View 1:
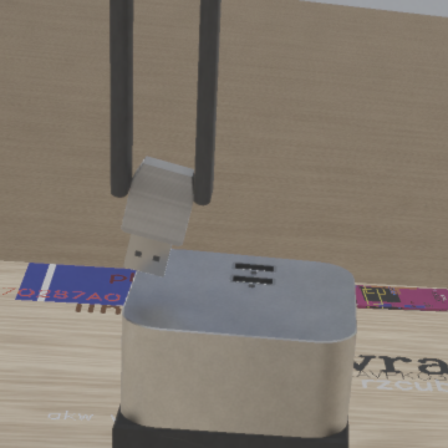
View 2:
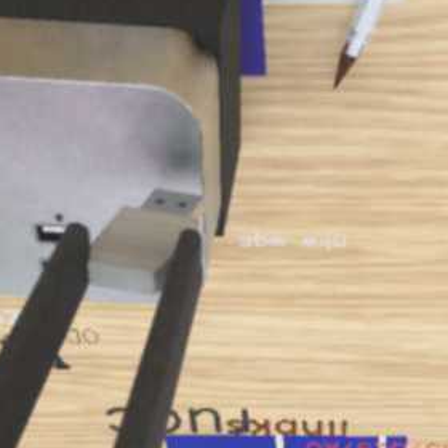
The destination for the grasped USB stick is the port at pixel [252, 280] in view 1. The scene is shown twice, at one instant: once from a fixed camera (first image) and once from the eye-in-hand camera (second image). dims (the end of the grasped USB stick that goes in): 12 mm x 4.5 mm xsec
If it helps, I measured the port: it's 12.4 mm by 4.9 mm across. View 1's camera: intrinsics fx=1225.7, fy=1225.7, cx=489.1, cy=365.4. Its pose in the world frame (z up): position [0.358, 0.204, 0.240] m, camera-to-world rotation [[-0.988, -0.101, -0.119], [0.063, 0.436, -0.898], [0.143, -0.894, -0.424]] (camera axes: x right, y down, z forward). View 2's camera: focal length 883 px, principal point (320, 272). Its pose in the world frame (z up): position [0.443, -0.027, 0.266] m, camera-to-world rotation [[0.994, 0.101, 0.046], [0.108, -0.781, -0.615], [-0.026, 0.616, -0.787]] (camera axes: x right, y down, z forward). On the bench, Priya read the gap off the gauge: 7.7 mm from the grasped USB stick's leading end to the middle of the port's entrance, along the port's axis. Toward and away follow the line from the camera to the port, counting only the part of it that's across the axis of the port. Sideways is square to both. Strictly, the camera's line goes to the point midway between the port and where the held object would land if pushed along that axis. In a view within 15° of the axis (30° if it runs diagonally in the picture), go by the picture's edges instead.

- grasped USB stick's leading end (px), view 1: (144, 269)
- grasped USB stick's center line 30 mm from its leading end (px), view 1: (165, 179)
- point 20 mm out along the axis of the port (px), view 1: (256, 220)
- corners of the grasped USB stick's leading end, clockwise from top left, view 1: (125, 260), (165, 271), (163, 277), (122, 267)
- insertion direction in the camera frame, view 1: [-0.14, 0.89, 0.42]
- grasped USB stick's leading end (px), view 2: (179, 200)
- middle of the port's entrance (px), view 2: (62, 234)
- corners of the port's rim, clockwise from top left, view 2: (35, 225), (85, 228), (88, 244), (38, 241)
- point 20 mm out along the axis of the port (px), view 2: (40, 284)
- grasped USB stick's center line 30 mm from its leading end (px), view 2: (129, 267)
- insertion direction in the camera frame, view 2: [0.03, -0.62, 0.79]
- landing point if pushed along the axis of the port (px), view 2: (184, 182)
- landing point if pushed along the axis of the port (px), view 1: (143, 292)
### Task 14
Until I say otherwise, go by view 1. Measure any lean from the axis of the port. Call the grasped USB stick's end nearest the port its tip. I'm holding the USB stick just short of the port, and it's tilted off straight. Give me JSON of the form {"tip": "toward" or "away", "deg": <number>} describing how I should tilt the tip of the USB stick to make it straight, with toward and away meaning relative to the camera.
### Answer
{"tip": "toward", "deg": 6}
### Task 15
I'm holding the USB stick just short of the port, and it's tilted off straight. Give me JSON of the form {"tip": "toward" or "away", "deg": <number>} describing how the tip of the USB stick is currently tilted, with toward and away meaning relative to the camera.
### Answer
{"tip": "away", "deg": 6}
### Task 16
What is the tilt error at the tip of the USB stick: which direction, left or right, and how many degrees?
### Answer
Left, 10°
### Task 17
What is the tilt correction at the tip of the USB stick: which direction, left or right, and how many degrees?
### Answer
Right, 10°
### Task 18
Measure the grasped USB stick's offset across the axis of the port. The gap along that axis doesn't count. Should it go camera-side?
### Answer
No.
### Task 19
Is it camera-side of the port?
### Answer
Yes.
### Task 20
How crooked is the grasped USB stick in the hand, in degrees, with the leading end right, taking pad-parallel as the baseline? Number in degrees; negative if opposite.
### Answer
-11
